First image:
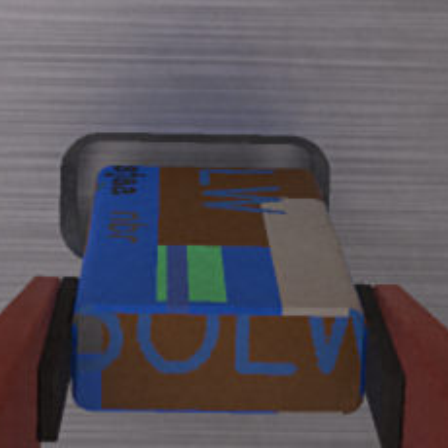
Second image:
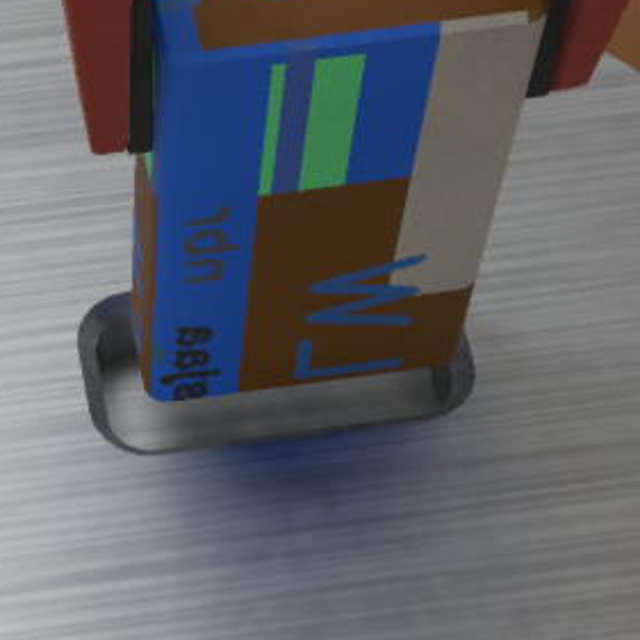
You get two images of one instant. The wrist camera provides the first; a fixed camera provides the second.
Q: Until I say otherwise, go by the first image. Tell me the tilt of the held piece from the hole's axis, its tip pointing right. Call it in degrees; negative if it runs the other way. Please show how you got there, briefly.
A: Tip at (206, 206)
30 mm back along its center line: (213, 291)
If it were straight, that would be at (214, 290)
The difference has a component of 1.6 px left
At about 8.03 px/mm, that's 1.6 / 8.03 = 0.2 mm
Its rear end leans asin(0.2 / 30) = 0° that way
So: 0
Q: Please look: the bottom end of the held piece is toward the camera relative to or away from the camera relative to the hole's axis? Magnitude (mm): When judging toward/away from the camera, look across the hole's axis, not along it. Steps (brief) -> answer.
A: The first image: tip at (206, 206), hole at (195, 200)
The second image: tip at (292, 337), hole at (275, 354)
Let g be the gap along the axis, d the offset away from the first image's camera, and s the offset to the right in the first image
s ≈ 1.5 mm
In the first image it looks 1.1 mm out along the axis: 0.34 g + 0.94 d - 0.01 s = 1.1
In the second image it looks 2.0 mm out along the axis: 0.59 g - 0.74 d + 0.33 s = 2.0
Solving: g = 2.8 mm, d = 0.2 mm
So: away, 0.2 mm
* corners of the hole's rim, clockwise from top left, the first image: (73, 144), (318, 148), (313, 254), (72, 250)
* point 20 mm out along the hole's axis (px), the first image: (199, 251)
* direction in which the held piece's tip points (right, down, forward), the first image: [-0.02, -0.18, 0.98]
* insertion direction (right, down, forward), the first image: [-0.03, -0.18, 0.98]
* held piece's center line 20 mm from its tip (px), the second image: (310, 210)
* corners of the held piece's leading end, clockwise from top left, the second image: (134, 312), (428, 273), (452, 362), (152, 402)
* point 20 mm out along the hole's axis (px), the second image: (293, 230)
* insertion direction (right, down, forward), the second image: [0.01, 0.41, 0.91]
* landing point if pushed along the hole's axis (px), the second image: (289, 353)
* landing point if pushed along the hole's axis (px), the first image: (205, 200)
